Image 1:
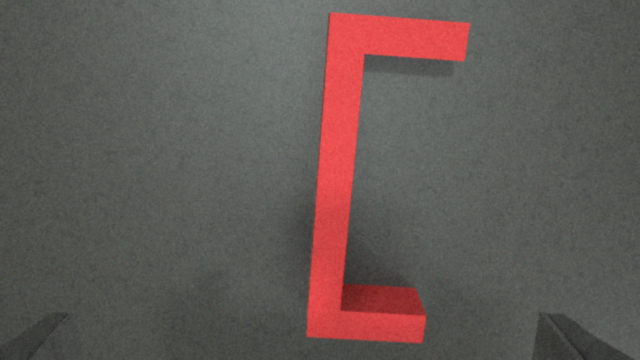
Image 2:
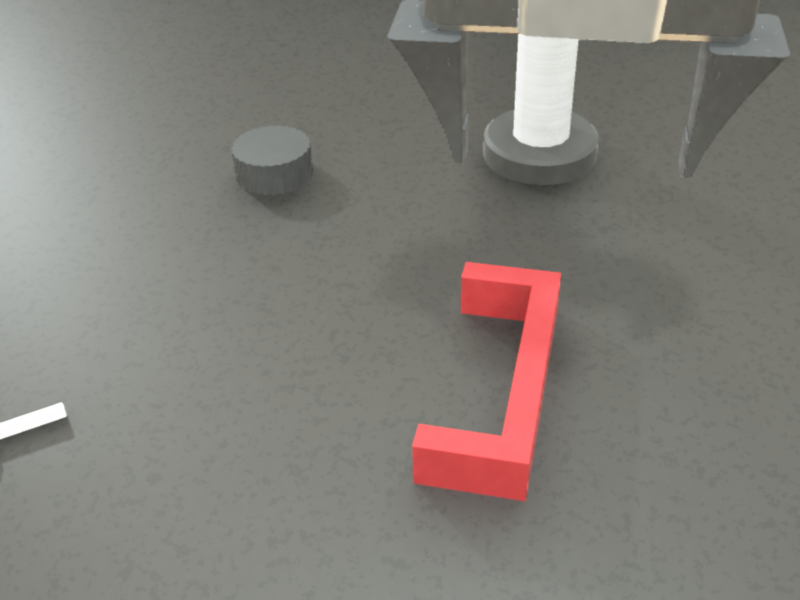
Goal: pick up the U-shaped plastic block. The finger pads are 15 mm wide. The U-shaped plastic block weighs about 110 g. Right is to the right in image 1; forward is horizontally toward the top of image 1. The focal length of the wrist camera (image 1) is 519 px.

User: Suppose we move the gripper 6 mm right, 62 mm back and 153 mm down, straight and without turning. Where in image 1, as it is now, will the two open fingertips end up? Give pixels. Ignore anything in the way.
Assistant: (228, 273) and (415, 274)

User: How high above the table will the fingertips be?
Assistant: 12 mm

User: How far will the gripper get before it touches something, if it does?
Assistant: All the way
